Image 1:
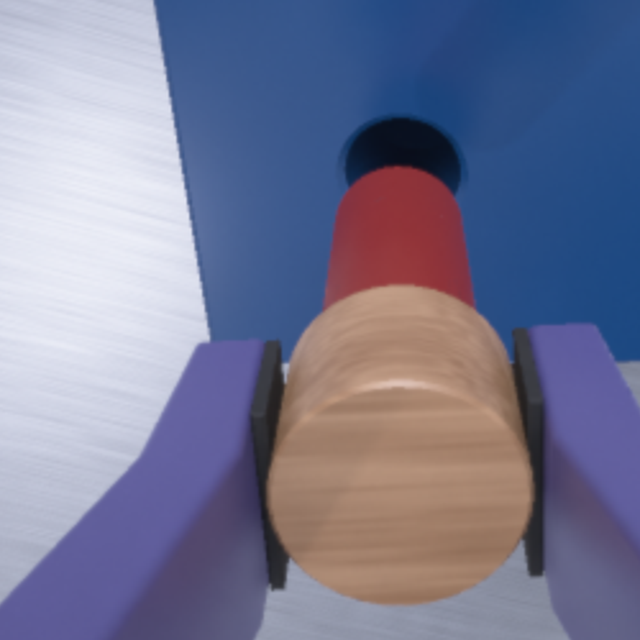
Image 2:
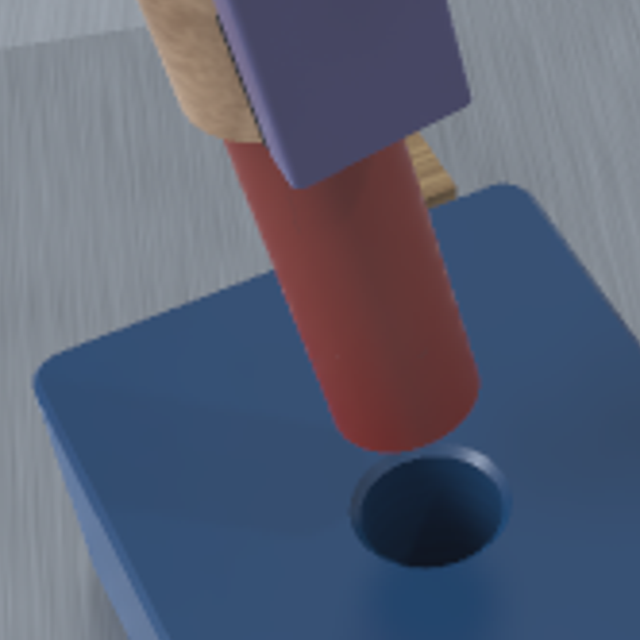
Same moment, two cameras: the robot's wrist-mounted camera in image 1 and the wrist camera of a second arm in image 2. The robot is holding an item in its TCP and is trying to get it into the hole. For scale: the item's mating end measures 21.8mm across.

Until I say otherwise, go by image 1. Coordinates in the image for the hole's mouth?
[402, 175]
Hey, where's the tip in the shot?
[398, 228]
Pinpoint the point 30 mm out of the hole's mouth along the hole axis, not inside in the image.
[388, 252]
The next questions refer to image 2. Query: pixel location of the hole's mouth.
[430, 505]
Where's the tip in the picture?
[405, 395]
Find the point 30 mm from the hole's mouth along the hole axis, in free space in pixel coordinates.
[412, 365]
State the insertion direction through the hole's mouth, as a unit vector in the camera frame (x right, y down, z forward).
[0.08, 0.51, 0.85]
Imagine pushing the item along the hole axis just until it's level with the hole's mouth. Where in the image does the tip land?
[420, 502]
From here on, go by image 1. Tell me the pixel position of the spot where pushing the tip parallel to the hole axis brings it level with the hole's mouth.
[408, 169]
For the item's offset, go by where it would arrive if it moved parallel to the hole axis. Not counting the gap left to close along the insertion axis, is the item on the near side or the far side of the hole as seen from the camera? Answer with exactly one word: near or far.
near
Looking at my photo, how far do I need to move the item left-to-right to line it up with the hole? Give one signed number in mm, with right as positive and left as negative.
-1.0 mm
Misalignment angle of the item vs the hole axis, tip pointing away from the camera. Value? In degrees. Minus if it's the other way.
8
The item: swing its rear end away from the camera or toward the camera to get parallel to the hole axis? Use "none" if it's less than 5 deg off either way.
away
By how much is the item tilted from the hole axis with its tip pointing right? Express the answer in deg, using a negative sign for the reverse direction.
-3
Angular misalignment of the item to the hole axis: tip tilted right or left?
left
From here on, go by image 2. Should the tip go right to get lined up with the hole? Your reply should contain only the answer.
yes
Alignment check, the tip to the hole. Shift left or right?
right
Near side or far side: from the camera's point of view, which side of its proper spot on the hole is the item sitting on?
Far side
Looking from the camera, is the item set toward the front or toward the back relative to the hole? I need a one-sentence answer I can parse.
It is set toward the back.
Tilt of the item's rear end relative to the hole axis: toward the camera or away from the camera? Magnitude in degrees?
away, 2 deg
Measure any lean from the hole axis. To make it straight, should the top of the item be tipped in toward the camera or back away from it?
It should be tipped 2 degrees in toward the camera.
